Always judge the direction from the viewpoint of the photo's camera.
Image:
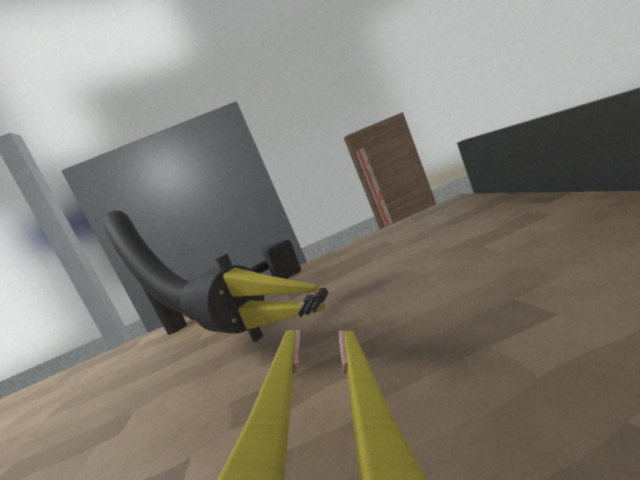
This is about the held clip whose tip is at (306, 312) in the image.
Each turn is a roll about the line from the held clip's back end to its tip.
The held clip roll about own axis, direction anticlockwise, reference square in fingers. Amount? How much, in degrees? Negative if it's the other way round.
+7
